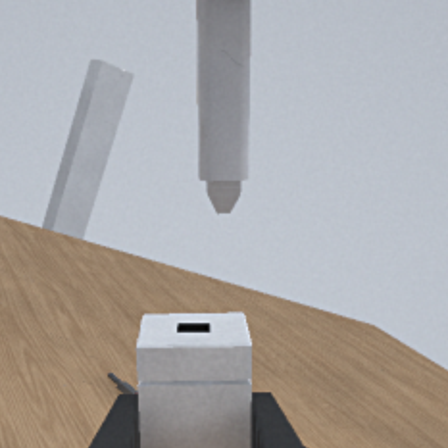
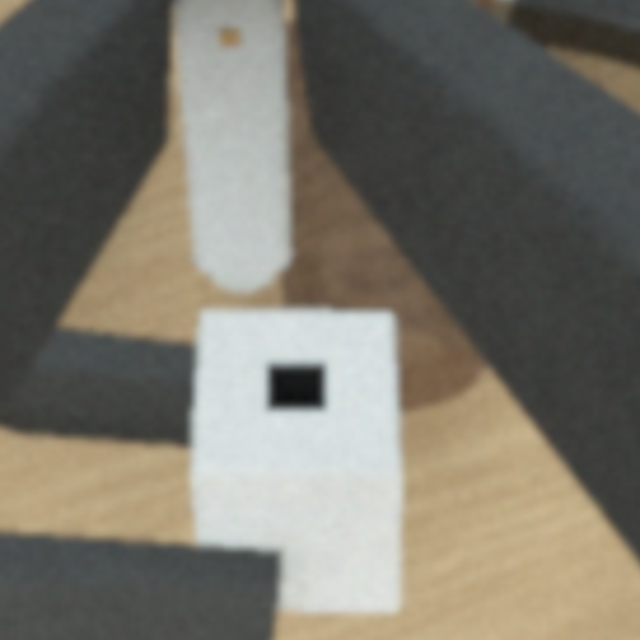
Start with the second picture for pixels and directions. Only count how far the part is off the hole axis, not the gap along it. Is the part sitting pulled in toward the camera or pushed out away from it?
Pulled in toward the camera, 4.9 mm.
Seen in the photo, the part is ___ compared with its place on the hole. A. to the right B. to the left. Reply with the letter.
B
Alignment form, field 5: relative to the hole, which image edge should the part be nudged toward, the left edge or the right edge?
Right edge
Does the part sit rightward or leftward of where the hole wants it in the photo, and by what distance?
Leftward, 4.4 mm
